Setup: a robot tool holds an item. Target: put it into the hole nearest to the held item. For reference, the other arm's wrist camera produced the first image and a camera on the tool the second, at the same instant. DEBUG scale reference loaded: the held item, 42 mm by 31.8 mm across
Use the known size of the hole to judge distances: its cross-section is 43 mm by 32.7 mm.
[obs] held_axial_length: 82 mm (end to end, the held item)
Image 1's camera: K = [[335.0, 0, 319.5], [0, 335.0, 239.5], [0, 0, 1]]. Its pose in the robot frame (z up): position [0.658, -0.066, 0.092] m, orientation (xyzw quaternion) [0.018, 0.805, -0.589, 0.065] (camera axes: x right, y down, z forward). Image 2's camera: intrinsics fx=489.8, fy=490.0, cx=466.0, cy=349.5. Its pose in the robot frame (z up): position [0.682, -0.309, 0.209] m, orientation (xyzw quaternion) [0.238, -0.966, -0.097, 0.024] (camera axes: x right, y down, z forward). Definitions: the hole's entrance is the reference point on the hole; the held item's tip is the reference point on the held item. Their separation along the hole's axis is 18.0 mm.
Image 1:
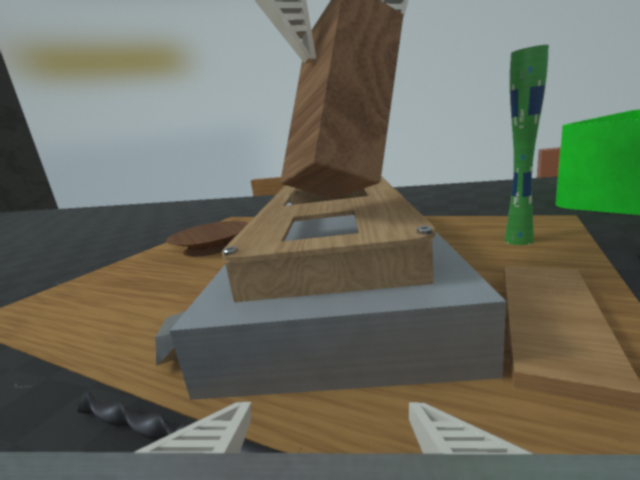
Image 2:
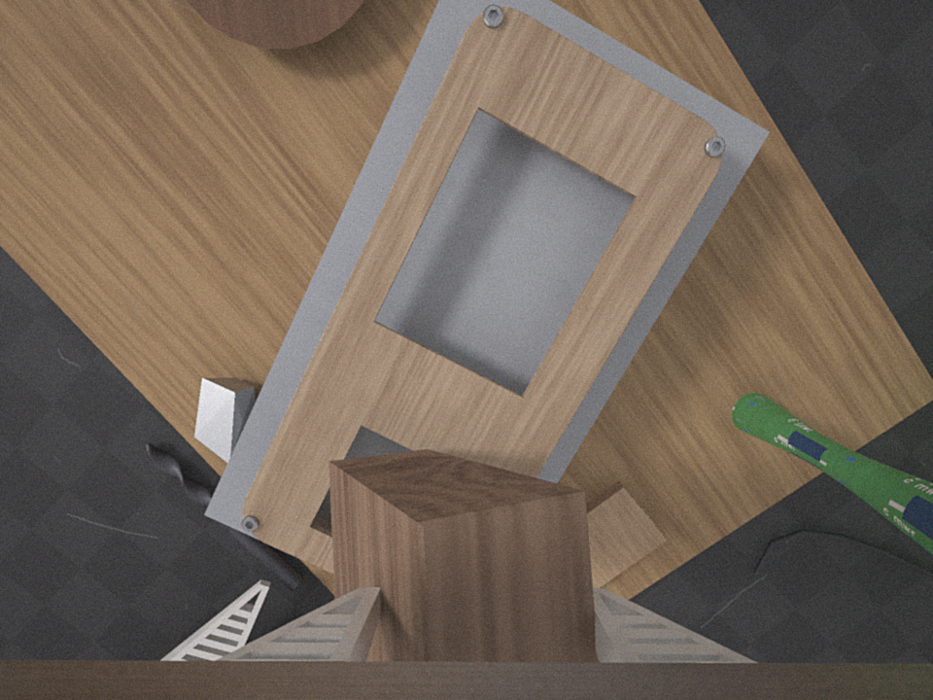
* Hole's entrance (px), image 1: (321, 223)
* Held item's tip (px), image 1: (326, 183)
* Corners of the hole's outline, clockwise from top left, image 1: (293, 216), (354, 210), (359, 233), (280, 241)
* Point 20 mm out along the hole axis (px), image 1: (316, 181)
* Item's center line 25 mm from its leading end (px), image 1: (334, 133)
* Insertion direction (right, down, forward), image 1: [0.13, 0.95, 0.30]
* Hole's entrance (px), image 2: (377, 497)
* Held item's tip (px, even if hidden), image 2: (383, 522)
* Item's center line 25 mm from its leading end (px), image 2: (408, 543)
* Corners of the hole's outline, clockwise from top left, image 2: (360, 425), (446, 466), (392, 565), (309, 526)
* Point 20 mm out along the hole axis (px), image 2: (365, 529)
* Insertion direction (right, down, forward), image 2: [0.00, -0.20, 0.98]
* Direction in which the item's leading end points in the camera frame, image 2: [-0.42, 0.09, 0.90]
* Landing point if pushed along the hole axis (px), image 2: (391, 494)
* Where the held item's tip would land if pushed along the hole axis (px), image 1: (330, 221)

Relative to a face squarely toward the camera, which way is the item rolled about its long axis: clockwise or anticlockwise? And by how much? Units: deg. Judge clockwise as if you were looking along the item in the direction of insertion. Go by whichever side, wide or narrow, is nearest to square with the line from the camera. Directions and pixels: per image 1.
24° anticlockwise

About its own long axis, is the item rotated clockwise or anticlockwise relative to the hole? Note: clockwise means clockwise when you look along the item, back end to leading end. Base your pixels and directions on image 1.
Anticlockwise

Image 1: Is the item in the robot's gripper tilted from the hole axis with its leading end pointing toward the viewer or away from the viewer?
Toward

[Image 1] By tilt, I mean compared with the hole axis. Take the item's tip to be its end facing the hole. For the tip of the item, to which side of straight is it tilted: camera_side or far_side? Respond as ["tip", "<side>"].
["tip", "camera_side"]

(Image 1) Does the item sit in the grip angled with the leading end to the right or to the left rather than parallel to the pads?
Left

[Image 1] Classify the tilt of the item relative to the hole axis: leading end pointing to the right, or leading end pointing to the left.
Left

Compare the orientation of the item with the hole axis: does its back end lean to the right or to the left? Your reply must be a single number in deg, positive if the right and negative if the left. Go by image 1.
16

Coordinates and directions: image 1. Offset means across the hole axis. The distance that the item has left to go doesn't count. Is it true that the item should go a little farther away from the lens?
No

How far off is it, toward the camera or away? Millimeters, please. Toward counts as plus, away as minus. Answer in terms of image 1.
-3.2 mm

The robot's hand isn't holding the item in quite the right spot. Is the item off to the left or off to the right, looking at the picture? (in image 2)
It's off to the right.
